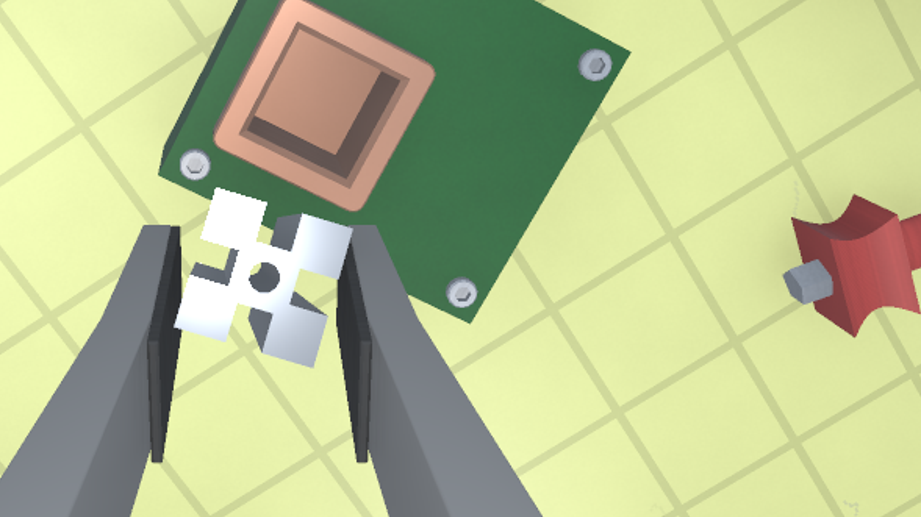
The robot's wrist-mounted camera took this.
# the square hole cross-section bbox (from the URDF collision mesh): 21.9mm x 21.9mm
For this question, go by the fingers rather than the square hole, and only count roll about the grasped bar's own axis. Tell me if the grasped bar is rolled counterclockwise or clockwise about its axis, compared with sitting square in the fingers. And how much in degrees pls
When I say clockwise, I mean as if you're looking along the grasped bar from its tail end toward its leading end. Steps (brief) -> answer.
Across its leading end, its midline runs from (234, 314) to (264, 213)
Square in the fingers, that would run from (249, 316) to (249, 211)
So it's rolled about 17° clockwise
=> 17 degrees clockwise
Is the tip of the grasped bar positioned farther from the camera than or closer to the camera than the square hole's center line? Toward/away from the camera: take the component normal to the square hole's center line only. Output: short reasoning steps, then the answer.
Leading end at (249, 263), square hole at (324, 106)
Gap along the axis ≈ 5.2 mm
Pushed straight in, it lands at (248, 254)
Its miss has a component of 125.1 px farther from the camera
Scale that way ≈ 4.96 px/mm
Offset = 125.1 / 4.96 = 25.2 mm
=> farther
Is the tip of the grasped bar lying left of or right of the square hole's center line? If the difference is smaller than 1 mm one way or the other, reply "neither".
left
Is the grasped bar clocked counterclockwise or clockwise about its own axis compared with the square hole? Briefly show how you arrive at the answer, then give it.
Across its leading end, its midline runs from (234, 314) to (264, 213)
Matched to the square hole, that would run from (226, 311) to (272, 216)
So it's rolled about 10° counterclockwise
=> counterclockwise
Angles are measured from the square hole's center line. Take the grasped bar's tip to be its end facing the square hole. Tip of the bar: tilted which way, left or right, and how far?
5° to the left
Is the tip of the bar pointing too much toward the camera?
No
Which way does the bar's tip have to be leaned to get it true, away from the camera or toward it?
Toward
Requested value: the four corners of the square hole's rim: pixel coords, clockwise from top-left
(300, 29), (401, 81), (347, 181), (246, 131)
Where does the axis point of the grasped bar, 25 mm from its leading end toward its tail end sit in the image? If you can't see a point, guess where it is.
(255, 269)
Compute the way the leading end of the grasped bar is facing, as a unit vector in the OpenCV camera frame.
[-0.05, 0.10, 0.99]
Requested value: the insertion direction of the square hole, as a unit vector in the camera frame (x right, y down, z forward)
[-0.04, -0.22, 0.97]
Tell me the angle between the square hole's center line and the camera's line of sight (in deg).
13
